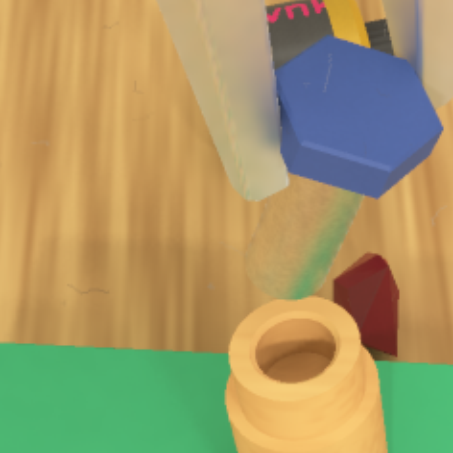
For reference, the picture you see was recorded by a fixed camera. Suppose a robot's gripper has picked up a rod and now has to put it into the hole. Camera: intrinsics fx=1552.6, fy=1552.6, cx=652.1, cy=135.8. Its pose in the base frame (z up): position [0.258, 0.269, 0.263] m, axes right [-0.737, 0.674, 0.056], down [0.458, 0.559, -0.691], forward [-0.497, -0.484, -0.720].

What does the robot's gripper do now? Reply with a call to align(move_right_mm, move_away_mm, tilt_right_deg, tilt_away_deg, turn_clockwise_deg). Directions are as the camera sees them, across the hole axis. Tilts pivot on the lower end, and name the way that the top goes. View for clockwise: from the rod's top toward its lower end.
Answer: align(-0.8, 0.9, -20, 7, 0)
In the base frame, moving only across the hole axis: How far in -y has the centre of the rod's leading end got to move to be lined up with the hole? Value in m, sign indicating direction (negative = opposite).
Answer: 0.0011
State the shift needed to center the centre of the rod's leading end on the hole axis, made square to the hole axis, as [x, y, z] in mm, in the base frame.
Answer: [0.3, -1.1, 0.0]
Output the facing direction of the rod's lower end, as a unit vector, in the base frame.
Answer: [0.26, -0.25, -0.93]
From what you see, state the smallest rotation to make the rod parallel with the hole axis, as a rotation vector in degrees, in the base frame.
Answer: [15, 15, 0]
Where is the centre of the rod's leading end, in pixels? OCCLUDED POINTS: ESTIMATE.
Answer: (285, 265)
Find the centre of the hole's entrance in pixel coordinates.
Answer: (295, 346)
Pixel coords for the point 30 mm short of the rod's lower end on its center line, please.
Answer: (343, 135)
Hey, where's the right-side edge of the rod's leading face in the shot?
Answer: (325, 265)
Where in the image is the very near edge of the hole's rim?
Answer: (300, 378)
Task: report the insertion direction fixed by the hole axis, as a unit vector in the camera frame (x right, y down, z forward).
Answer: [-0.06, 0.69, 0.72]
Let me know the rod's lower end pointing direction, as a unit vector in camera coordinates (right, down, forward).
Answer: [-0.41, 0.62, 0.67]
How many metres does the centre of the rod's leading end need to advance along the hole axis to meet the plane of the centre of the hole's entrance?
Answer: 0.0204 m
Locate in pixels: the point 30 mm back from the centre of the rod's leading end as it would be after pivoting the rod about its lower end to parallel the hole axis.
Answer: (259, 119)
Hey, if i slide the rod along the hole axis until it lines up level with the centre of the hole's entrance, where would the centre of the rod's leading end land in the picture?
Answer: (301, 350)
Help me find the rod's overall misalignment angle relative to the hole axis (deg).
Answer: 21 degrees
